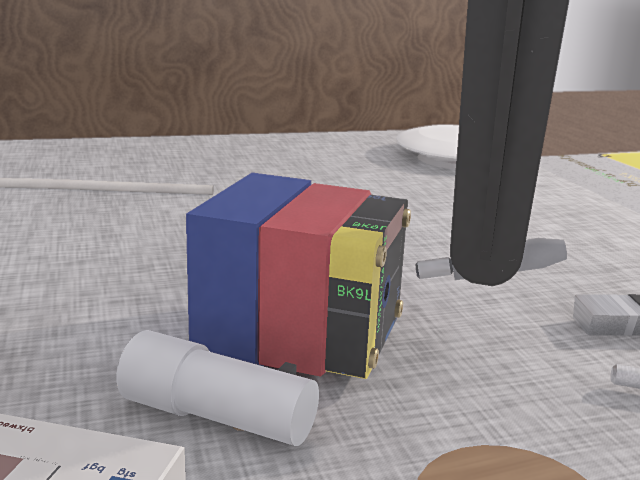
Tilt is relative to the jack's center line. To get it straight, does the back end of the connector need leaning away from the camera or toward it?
Toward the camera
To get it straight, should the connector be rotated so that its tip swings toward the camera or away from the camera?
Away from the camera
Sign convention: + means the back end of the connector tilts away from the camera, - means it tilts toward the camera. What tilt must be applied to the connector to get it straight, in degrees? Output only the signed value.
-5
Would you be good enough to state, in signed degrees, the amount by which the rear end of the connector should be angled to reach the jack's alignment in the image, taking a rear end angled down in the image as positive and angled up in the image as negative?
+17°
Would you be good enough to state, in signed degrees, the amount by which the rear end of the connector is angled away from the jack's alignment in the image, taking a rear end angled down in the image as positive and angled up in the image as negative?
-17°
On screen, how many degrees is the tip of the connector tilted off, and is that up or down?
17°, down
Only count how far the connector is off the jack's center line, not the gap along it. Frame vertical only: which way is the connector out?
Toward the top
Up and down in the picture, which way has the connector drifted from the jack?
Up
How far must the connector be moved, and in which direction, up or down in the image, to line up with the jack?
7.8 mm down
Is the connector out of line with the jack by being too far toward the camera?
Yes
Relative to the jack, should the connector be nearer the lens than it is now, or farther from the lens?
Farther
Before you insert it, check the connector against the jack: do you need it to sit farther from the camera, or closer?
Farther
